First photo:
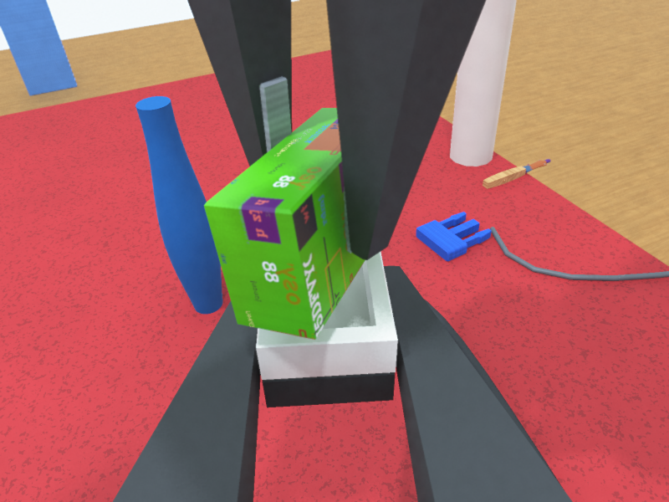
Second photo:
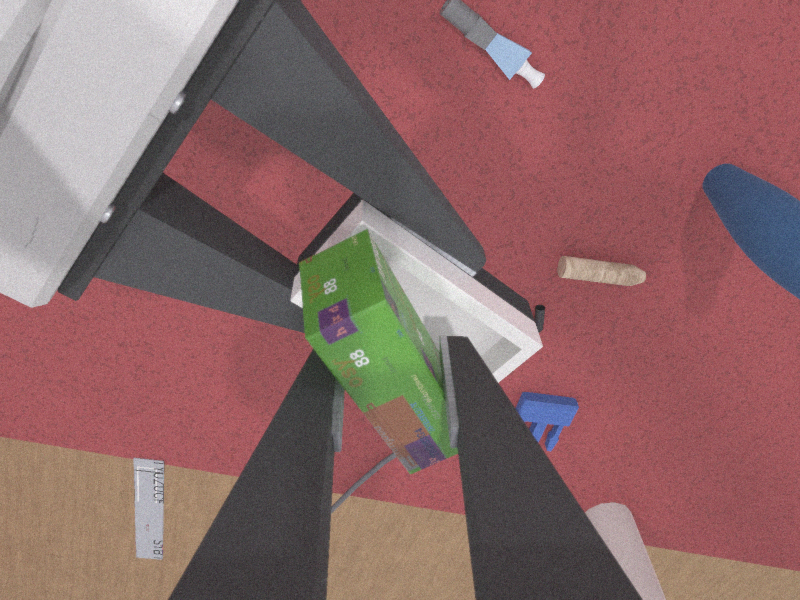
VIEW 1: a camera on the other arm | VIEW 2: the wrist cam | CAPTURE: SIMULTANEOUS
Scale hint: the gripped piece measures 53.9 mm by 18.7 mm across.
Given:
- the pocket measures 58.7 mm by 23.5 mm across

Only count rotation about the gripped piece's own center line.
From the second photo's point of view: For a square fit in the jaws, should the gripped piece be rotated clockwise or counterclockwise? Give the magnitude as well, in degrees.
clockwise, 24°
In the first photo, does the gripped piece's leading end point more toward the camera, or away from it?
away
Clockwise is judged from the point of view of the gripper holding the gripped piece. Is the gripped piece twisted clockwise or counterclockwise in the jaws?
counterclockwise
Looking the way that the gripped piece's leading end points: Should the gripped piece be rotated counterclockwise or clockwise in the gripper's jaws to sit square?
clockwise
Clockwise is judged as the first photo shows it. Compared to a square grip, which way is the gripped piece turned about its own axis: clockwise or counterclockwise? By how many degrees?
counterclockwise, 24°
